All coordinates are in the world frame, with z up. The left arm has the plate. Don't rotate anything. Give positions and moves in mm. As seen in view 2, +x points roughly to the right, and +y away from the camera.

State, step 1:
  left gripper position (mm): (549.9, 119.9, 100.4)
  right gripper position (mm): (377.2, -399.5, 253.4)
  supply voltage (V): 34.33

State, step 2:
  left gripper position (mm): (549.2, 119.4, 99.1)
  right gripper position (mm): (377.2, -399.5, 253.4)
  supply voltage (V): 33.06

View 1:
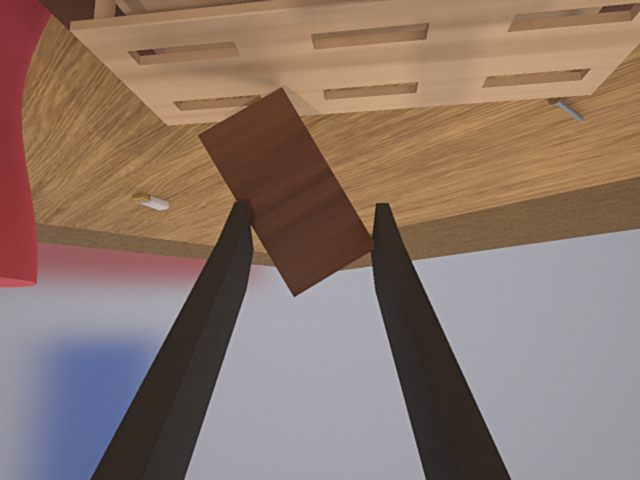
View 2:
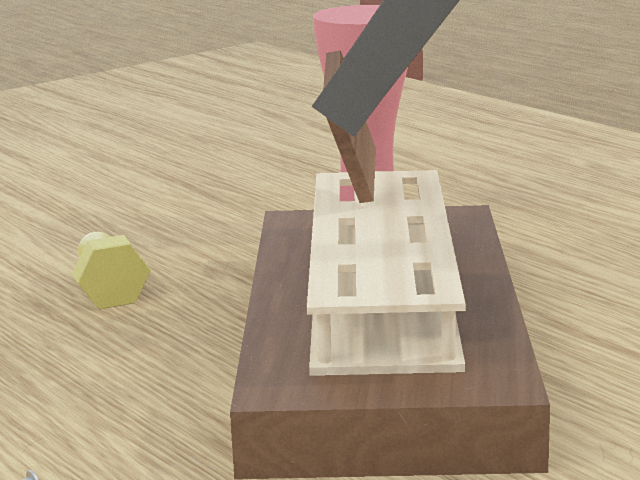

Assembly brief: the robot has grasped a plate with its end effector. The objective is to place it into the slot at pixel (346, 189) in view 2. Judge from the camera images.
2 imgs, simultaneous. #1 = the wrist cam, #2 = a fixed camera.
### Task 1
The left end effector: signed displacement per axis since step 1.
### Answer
(-0.7, -0.5, -1.3)
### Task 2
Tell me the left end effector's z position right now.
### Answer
99.1 mm
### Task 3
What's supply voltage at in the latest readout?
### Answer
33.06 V
